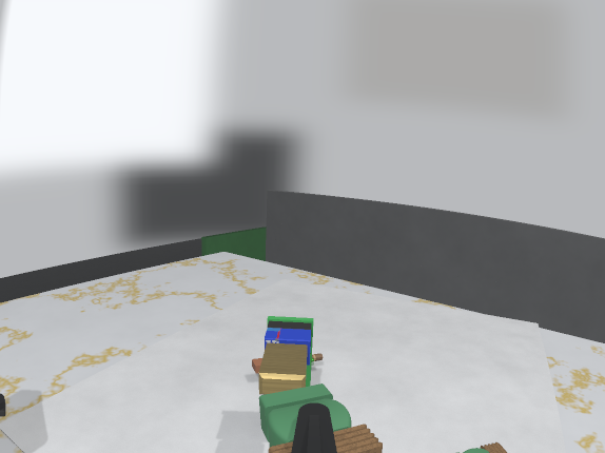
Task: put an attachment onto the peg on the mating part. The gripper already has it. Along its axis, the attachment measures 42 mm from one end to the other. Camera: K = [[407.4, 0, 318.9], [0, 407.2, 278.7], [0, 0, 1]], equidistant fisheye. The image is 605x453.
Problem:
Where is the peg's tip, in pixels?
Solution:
(281,387)
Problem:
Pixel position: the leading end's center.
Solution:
(292,406)
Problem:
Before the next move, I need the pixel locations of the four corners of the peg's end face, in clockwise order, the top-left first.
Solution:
(262,378), (301,380), (300,395), (262,393)
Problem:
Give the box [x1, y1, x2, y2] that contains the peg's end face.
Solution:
[262, 378, 301, 395]
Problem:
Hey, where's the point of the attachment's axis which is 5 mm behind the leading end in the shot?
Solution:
(296,413)
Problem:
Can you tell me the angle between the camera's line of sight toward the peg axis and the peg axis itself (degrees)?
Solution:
32
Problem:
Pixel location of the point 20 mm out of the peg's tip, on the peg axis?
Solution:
(278,410)
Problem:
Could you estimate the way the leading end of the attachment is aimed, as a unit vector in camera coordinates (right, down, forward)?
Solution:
[-0.38, -0.26, 0.89]
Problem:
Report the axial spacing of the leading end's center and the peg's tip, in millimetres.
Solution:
34.9
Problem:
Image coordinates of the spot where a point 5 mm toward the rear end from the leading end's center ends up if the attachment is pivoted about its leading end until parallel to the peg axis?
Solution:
(291,413)
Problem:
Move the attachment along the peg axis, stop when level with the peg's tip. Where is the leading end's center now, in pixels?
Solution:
(296,365)
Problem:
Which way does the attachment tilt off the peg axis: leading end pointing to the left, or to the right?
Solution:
left
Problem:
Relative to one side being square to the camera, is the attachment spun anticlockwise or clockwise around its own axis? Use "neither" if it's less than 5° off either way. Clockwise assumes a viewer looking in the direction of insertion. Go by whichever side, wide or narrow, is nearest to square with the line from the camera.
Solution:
clockwise
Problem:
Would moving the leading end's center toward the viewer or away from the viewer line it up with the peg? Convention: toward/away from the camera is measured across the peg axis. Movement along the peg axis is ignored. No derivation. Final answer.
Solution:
away
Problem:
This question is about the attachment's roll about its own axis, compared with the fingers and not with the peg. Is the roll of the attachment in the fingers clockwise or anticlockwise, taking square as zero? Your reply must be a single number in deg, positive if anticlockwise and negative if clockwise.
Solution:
0
